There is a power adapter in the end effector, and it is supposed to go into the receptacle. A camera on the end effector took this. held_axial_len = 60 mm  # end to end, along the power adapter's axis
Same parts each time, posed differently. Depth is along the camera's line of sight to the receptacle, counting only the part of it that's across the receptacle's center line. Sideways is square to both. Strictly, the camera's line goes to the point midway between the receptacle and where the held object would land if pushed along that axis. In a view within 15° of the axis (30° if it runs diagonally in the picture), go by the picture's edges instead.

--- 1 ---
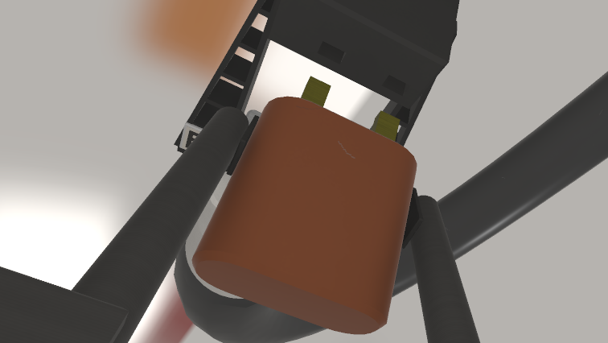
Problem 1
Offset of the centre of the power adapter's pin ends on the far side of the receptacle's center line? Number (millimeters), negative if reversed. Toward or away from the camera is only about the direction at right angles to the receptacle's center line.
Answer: 0.0
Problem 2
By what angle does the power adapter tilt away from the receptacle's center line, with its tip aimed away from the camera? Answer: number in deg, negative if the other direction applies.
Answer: 0
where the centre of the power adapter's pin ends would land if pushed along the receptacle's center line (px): (364, 69)
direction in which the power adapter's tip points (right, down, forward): [0.23, -0.80, 0.56]
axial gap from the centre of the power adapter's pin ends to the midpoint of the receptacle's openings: 13.5 mm

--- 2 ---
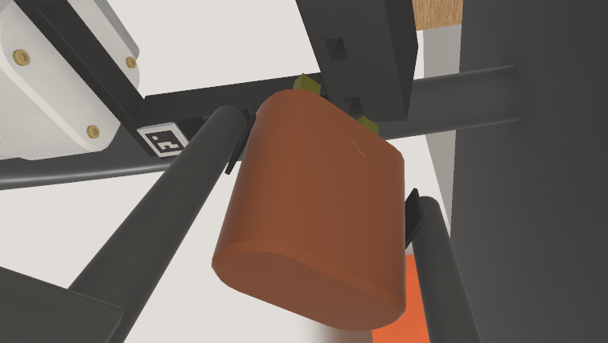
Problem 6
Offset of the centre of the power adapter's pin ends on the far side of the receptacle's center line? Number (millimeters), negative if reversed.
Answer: 0.5
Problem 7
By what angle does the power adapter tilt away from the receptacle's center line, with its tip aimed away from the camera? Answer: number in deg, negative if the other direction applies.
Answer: 5
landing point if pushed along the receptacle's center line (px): (345, 80)
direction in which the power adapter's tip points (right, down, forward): [0.06, -0.76, 0.65]
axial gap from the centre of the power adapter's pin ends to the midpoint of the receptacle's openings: 9.9 mm

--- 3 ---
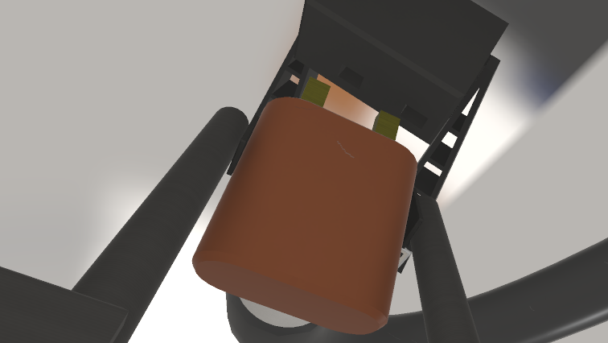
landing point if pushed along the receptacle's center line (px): (365, 87)
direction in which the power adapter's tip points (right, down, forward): [0.23, -0.80, 0.56]
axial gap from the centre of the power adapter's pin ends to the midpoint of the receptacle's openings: 6.8 mm

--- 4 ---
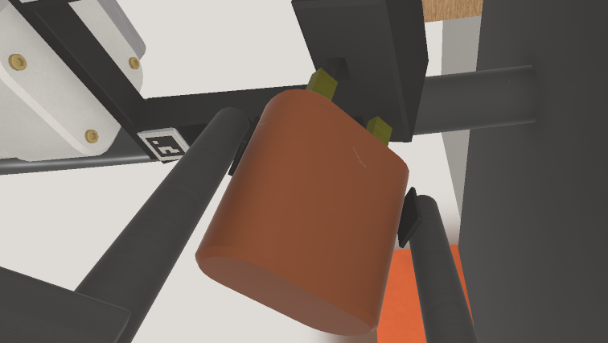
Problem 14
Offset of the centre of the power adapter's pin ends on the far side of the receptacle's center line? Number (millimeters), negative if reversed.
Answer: -0.9
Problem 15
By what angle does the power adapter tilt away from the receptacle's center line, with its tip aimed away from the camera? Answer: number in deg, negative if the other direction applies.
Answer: 0
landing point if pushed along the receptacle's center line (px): (354, 98)
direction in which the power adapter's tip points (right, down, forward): [0.23, -0.80, 0.56]
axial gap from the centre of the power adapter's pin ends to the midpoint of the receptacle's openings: 1.0 mm

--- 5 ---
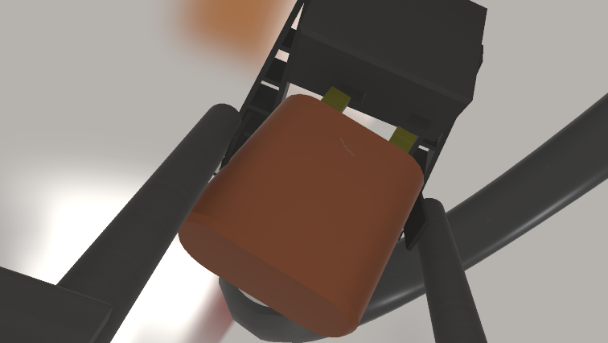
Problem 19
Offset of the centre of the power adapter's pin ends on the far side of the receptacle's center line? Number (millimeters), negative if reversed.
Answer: -0.8
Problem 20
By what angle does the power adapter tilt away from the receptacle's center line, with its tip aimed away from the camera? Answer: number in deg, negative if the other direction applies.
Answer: 10
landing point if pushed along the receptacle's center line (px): (376, 103)
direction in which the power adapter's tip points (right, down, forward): [0.40, -0.66, 0.63]
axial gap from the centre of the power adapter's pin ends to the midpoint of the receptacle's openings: 4.4 mm
